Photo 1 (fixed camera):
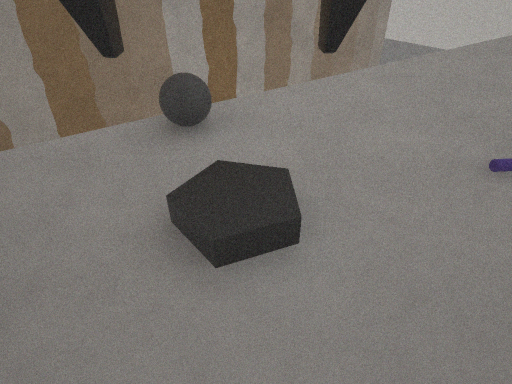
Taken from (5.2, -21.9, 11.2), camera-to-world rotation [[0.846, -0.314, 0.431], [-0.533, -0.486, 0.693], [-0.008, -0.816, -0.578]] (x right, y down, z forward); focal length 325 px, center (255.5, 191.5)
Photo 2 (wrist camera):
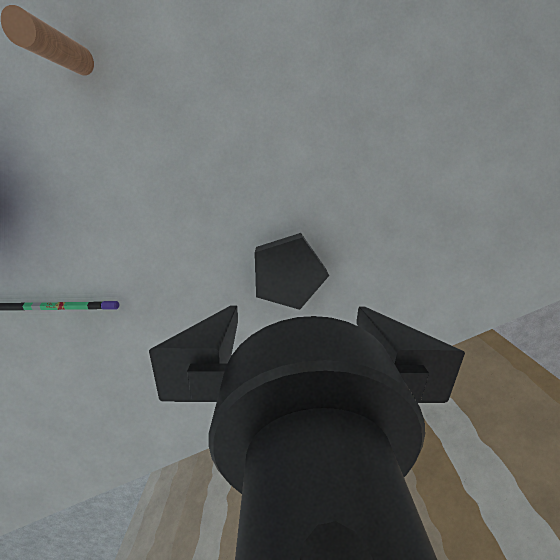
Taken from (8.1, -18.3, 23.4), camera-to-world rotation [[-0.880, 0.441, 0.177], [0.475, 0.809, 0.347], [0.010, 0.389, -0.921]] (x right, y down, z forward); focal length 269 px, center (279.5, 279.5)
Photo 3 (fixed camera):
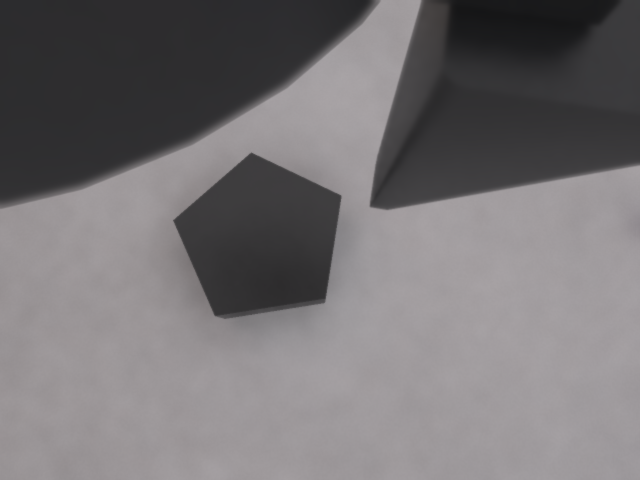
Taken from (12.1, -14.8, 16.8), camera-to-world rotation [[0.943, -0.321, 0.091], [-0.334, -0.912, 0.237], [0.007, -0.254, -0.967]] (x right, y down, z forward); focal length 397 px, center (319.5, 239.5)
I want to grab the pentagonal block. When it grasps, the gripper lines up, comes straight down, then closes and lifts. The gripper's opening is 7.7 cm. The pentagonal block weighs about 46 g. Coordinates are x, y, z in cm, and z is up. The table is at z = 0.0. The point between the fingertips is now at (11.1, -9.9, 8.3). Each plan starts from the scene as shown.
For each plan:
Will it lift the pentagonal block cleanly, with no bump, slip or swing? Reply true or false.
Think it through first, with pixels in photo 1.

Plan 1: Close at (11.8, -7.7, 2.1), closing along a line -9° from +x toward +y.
Open fingertips: (149, 178) and (282, 149)
Their height above the table: 2.1 cm
Way in: clear.
Between the pads: nothing. They close 0.4 cm short of it.
Answer: false

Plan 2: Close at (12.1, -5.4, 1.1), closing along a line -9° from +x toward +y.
Open fingertips: (146, 173) and (266, 148)
Their height above the table: 1.1 cm
Way in: clear.
Between the pads: nothing. They close 0.5 cm to the side of it.
Answer: false
